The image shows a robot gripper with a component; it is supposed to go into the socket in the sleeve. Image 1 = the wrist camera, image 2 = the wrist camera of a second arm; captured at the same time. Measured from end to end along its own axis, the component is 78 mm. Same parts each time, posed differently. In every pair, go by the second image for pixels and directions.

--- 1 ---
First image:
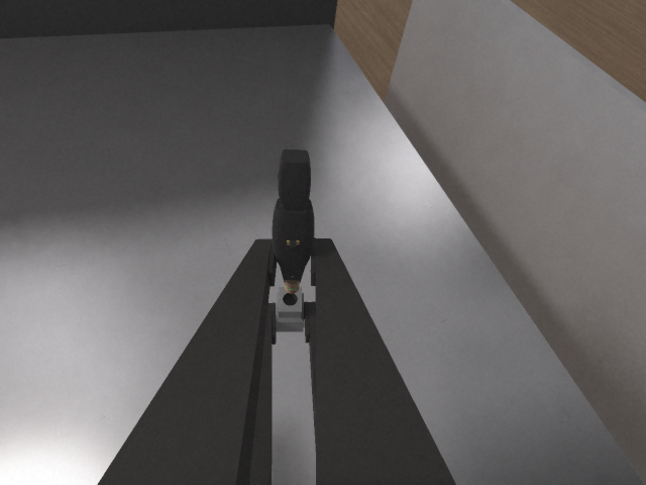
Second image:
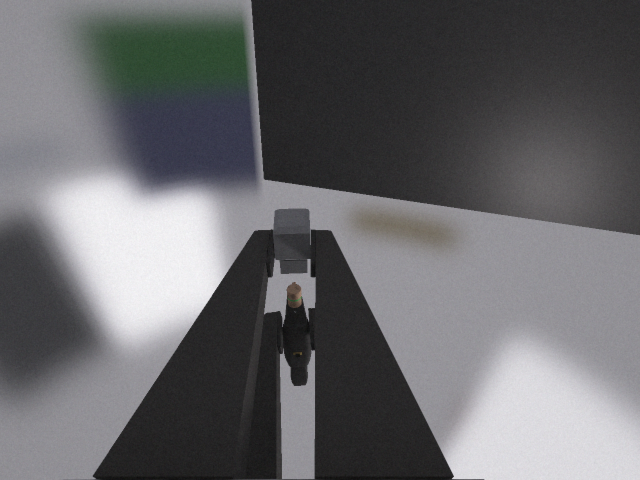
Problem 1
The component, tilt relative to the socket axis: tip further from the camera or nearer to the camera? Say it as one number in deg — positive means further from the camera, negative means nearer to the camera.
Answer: 0
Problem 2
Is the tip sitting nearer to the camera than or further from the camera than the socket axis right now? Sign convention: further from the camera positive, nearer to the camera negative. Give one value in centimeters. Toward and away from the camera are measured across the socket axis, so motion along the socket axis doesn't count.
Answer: -0.1
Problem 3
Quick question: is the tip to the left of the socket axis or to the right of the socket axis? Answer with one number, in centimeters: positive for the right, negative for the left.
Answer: -0.1
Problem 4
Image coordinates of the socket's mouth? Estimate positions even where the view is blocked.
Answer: (294, 262)
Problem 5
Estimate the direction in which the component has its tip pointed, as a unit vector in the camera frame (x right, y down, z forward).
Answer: [0.00, -0.79, -0.61]

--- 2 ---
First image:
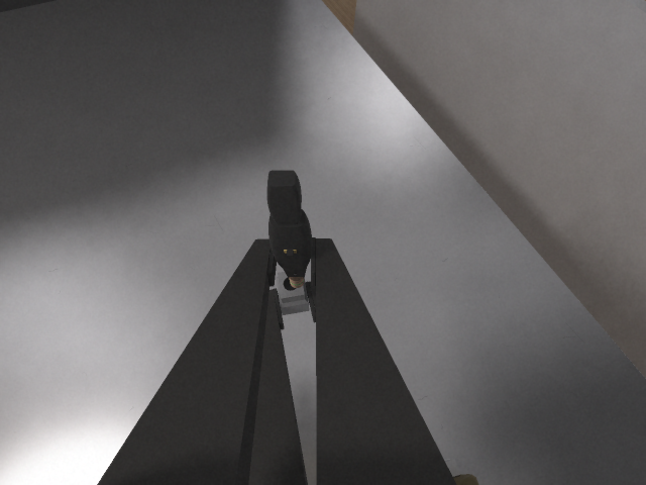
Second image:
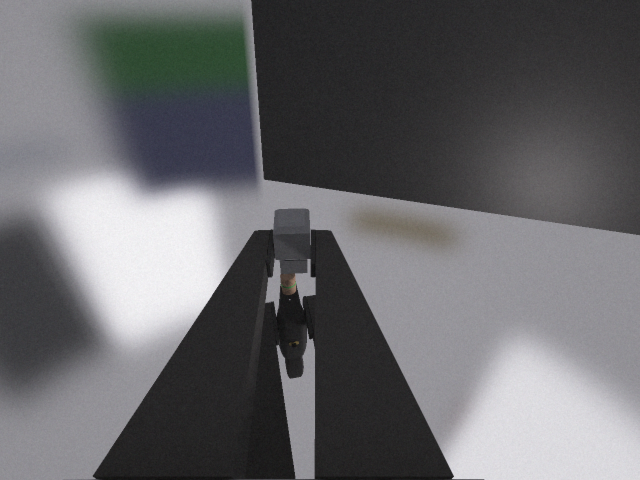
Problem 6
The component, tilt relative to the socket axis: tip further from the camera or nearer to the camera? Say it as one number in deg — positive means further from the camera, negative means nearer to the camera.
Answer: 0
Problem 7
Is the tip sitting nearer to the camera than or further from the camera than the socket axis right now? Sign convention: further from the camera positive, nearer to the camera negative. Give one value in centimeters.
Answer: -0.2
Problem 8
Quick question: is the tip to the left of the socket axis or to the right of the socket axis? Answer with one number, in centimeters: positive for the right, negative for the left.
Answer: -0.3
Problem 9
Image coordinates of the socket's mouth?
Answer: (294, 262)
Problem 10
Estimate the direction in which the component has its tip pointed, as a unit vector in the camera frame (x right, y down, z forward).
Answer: [0.00, -0.79, -0.61]

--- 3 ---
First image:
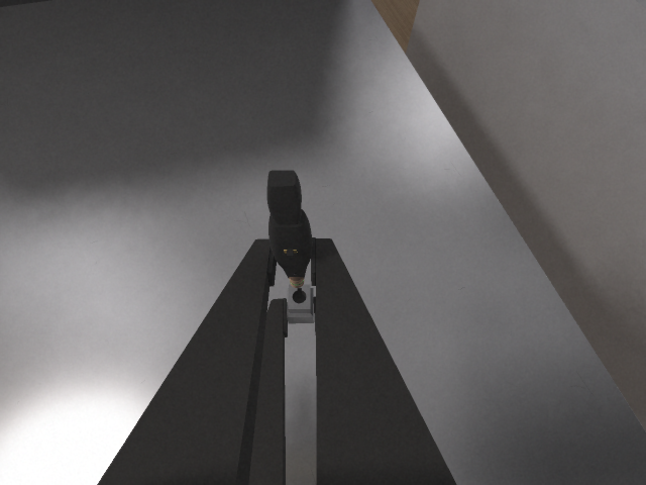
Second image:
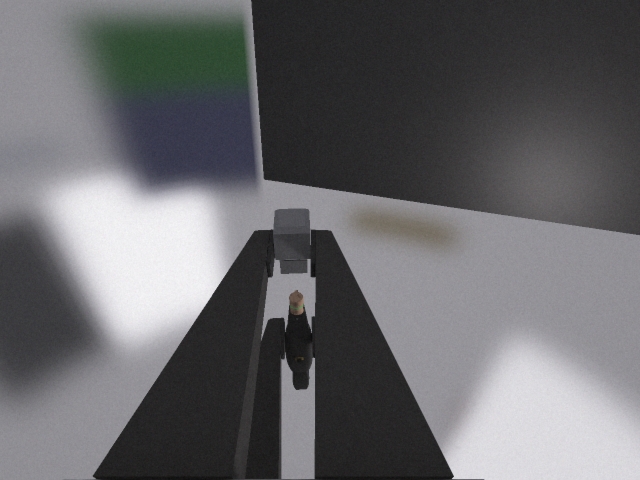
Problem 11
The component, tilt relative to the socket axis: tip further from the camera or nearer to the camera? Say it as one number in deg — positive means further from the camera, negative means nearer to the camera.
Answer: 0
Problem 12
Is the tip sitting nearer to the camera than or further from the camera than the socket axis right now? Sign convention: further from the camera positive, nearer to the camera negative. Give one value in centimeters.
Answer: 0.0
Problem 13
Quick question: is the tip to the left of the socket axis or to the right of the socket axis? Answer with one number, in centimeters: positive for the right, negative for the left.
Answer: 0.0
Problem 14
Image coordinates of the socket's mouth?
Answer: (294, 262)
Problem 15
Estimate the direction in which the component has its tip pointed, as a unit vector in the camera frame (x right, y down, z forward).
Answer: [0.00, -0.79, -0.61]

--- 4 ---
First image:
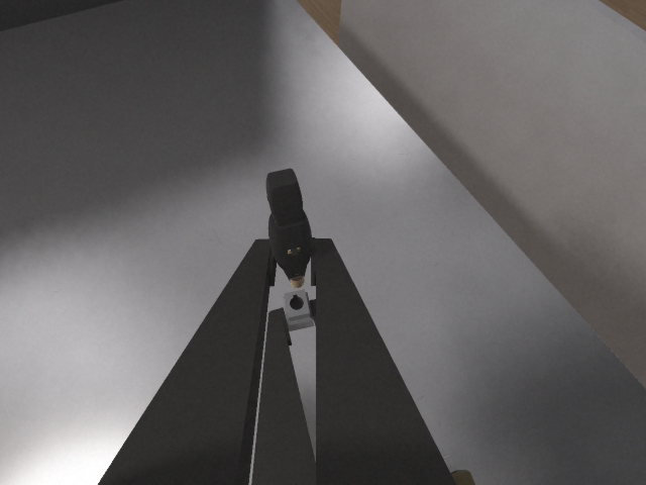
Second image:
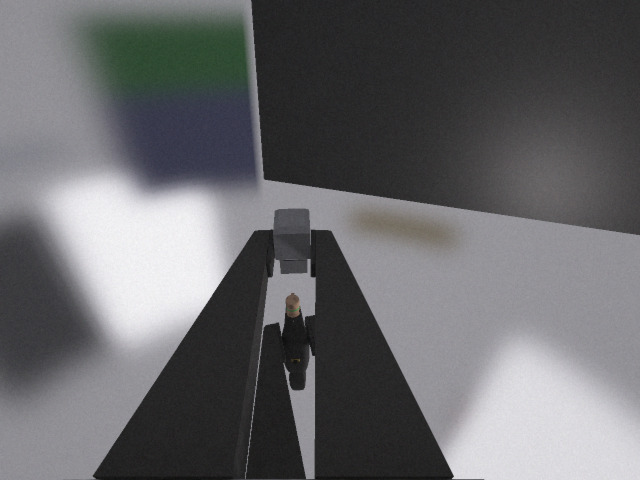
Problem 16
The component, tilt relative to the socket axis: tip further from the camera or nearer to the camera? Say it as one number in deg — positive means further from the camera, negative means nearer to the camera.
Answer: 0
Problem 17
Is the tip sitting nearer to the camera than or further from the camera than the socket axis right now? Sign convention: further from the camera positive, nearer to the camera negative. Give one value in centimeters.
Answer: 0.2
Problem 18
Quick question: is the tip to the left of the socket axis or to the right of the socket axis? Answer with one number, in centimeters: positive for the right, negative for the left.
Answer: -0.2
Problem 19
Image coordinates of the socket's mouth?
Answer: (294, 262)
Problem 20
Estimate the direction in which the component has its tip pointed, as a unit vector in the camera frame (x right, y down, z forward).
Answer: [0.00, -0.79, -0.61]

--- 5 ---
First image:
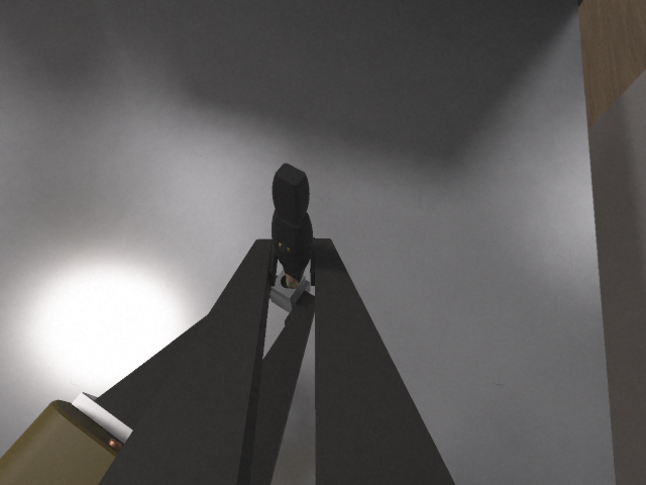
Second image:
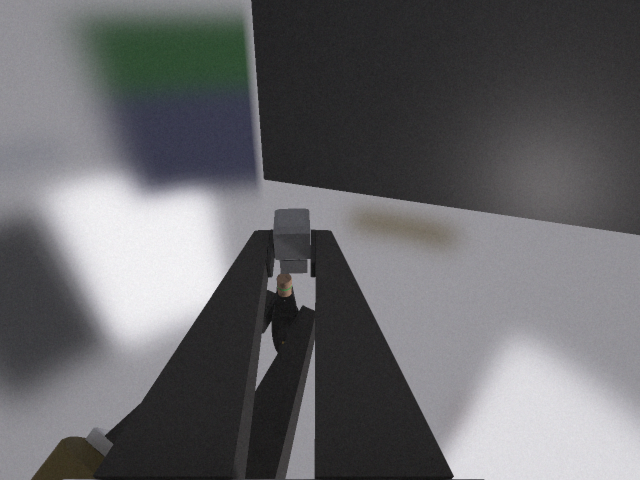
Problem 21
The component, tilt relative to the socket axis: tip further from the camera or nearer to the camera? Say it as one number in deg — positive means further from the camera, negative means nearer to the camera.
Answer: -3
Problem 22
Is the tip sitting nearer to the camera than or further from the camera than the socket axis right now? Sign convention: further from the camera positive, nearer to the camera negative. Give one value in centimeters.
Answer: -0.1
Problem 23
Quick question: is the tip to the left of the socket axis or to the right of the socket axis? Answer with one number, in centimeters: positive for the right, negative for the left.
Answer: -0.5
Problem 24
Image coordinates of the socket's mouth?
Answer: (294, 262)
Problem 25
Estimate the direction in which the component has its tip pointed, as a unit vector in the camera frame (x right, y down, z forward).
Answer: [0.03, -0.76, -0.65]

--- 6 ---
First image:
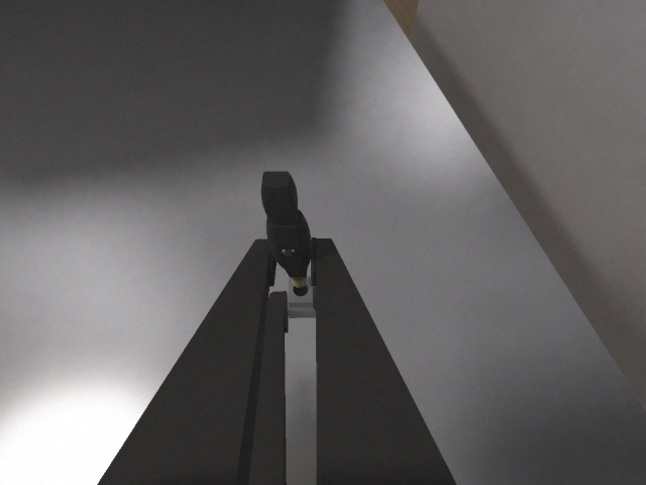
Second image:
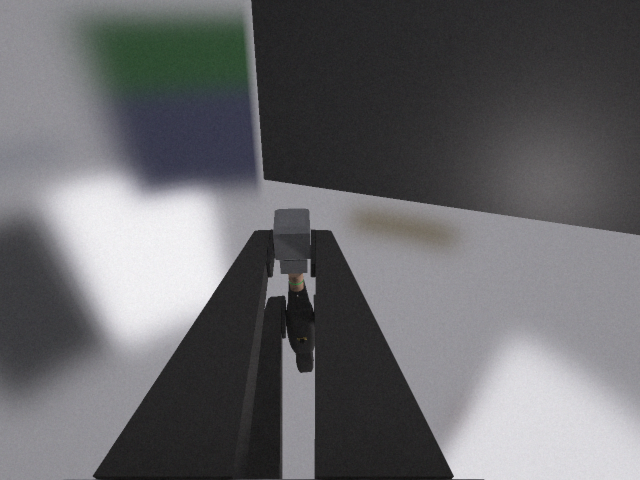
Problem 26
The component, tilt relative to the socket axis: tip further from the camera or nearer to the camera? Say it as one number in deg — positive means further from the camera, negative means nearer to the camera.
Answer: -1
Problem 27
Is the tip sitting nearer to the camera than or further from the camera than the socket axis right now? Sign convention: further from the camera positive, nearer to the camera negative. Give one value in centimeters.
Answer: 0.1
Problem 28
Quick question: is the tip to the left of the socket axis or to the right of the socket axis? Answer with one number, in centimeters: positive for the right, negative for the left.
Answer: 0.0
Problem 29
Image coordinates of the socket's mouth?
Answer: (294, 262)
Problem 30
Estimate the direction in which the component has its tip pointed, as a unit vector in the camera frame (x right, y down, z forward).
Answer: [-0.04, -0.78, -0.62]
